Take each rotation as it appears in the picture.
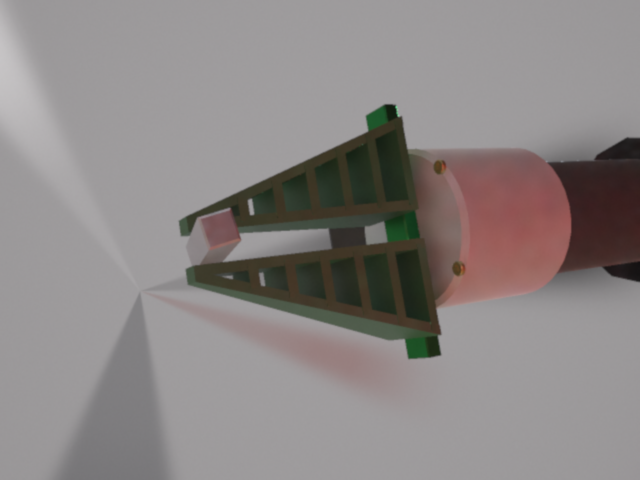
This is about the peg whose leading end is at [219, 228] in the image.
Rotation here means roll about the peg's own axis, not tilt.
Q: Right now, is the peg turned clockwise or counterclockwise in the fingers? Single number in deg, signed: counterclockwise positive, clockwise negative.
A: +10

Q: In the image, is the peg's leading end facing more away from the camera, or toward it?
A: Toward

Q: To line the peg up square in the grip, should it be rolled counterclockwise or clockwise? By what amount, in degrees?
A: 10 degrees clockwise
